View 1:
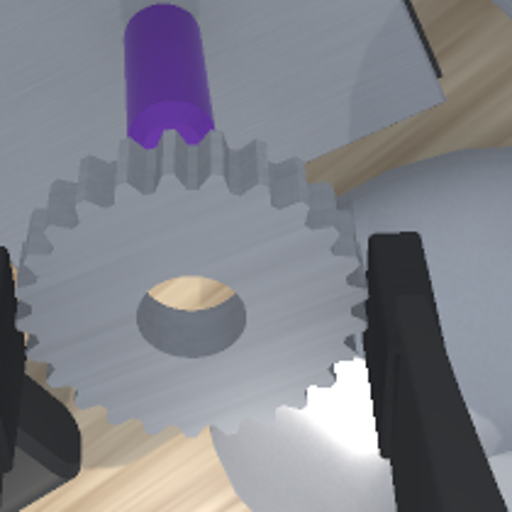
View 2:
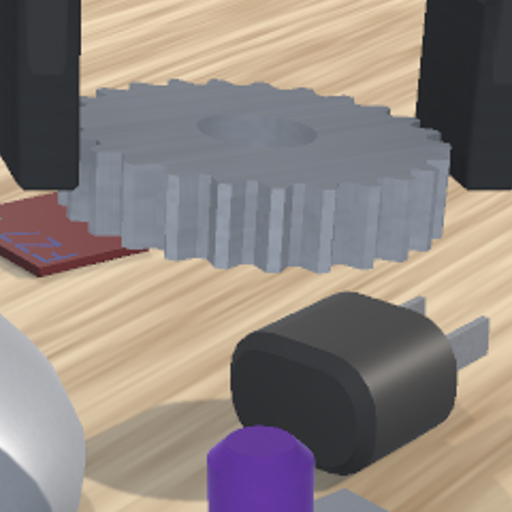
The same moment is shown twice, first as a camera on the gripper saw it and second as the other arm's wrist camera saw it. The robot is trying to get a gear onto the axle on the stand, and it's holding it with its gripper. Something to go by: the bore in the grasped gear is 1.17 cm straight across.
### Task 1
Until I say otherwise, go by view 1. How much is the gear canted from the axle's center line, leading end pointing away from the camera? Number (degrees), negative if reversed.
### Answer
-2

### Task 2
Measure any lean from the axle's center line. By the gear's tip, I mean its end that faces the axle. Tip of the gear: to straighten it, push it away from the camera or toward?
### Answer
Away
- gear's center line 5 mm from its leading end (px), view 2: [255, 158]
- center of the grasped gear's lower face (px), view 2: [252, 209]
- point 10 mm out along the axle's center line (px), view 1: [177, 192]
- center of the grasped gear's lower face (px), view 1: [191, 271]
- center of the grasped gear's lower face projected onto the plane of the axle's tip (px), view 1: [178, 147]
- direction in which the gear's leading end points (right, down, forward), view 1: [-0.08, -0.64, 0.77]

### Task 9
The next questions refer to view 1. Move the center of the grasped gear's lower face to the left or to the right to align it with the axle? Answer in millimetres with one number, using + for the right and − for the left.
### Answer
-1

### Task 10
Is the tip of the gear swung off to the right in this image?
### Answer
Yes.

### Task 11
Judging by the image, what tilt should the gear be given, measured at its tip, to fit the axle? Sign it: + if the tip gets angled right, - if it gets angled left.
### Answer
-4°
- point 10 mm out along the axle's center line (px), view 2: [260, 352]
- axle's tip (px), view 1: [172, 147]
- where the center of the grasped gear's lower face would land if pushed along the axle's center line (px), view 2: [254, 441]
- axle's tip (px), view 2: [260, 441]
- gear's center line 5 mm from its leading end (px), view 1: [191, 301]
